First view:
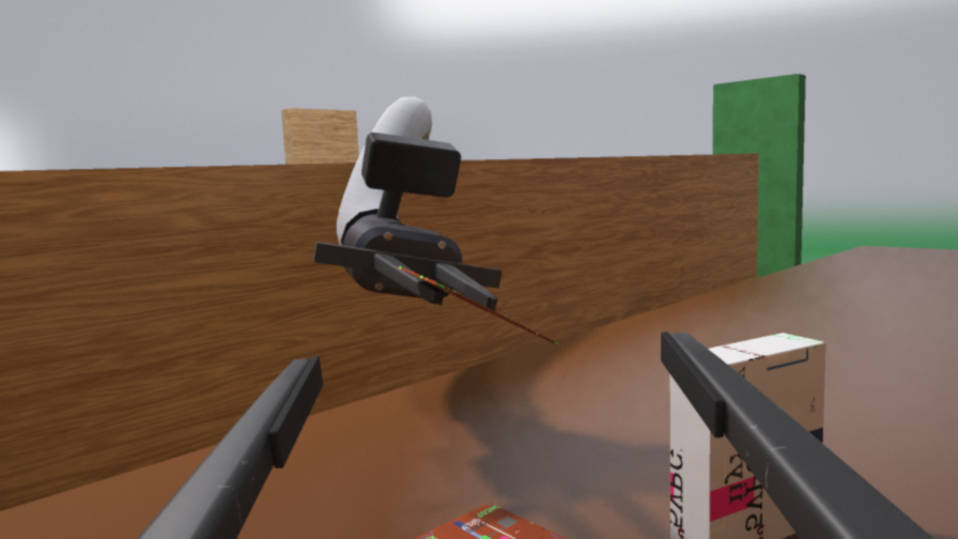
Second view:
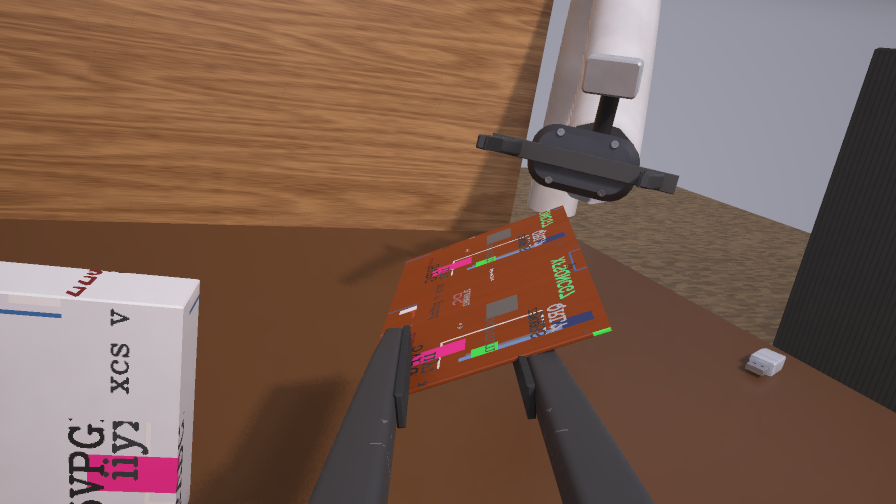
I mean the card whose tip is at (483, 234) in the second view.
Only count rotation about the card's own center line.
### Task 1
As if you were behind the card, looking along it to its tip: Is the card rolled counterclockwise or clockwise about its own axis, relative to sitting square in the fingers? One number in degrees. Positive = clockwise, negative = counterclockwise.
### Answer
-18
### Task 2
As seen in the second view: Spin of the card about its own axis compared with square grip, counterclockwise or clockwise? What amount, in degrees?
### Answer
Counterclockwise, 18°
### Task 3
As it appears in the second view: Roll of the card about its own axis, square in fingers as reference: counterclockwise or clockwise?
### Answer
Counterclockwise
